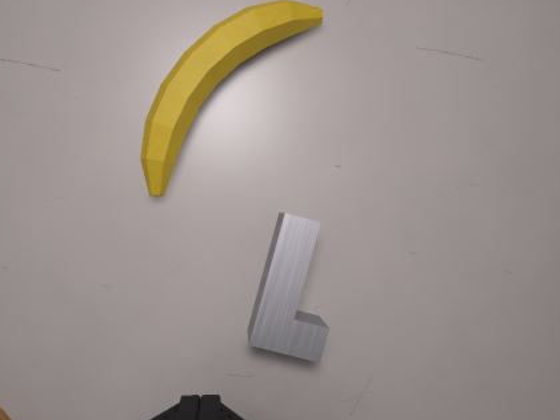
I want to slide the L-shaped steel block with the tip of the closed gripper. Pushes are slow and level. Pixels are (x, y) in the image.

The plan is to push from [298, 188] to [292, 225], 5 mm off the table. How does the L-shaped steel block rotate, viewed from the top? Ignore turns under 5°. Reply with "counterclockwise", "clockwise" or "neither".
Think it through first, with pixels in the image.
In the image, it goes mostly down.
The center of mass is at [286, 291].
The push's line passes through the center of mass.
Pushing down, through the center of mass, slides it with almost no turn.
Answer: neither
